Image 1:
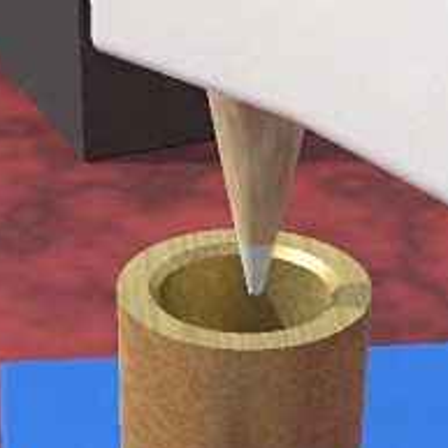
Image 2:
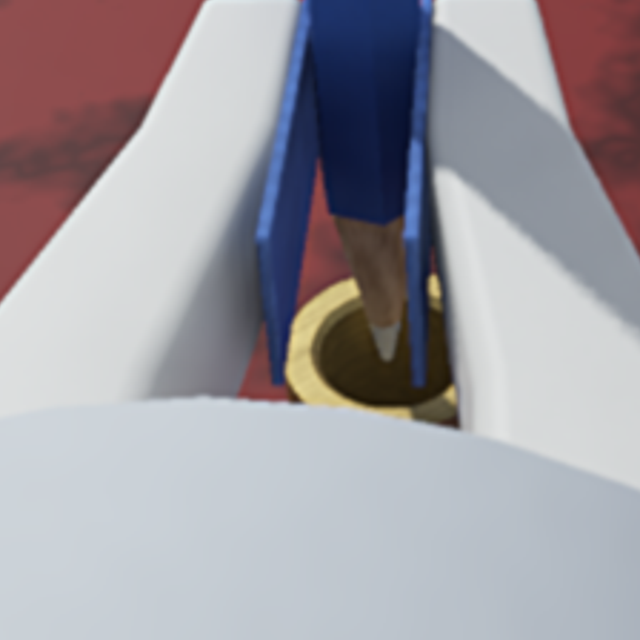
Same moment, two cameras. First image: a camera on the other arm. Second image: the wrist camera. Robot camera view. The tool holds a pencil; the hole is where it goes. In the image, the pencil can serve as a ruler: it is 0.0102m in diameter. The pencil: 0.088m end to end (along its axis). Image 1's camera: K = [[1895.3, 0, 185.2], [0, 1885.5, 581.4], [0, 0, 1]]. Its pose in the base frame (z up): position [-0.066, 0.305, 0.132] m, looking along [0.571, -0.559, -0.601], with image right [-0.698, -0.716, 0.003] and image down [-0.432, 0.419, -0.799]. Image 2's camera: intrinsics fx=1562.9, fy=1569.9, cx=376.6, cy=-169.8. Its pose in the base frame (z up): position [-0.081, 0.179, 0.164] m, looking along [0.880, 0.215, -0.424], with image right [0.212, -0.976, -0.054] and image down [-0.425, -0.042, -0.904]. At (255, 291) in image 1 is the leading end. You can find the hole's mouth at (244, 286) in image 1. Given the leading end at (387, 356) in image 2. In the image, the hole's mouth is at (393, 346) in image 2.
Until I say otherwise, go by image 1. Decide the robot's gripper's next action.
It's lined up and straight, so guide it straight in.

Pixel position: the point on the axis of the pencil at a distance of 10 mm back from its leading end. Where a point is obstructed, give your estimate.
(258, 174)

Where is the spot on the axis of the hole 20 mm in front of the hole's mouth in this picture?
(250, 43)

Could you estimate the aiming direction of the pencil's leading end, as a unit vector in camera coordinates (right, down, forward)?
[0.00, 0.80, 0.60]

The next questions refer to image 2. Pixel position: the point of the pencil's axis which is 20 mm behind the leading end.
(374, 178)

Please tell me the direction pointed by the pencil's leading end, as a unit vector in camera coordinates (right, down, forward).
[0.06, 0.90, 0.42]

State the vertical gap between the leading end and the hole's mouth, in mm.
0

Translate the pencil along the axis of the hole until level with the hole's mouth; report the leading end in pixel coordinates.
(387, 357)

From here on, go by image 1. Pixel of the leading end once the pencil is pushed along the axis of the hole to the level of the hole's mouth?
(255, 293)
